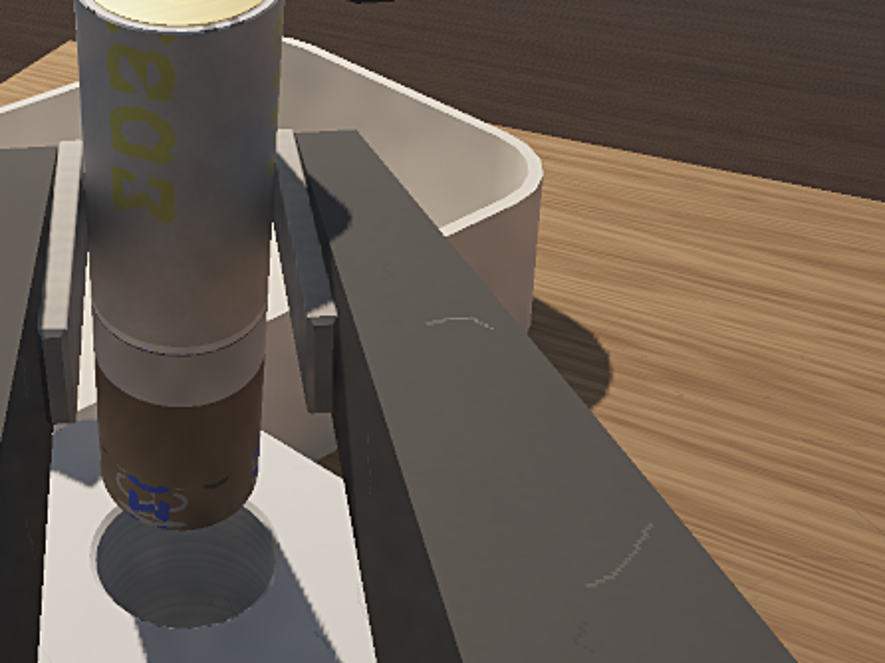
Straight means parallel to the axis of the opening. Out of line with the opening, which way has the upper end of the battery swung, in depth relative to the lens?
Toward the lens

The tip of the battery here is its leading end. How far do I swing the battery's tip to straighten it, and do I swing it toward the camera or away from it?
9.3°, toward the camera

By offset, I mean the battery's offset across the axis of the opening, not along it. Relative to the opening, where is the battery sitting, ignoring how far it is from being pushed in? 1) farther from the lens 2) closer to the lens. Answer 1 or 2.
1

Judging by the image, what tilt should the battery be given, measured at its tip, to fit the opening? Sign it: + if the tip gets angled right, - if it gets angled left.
2.3°
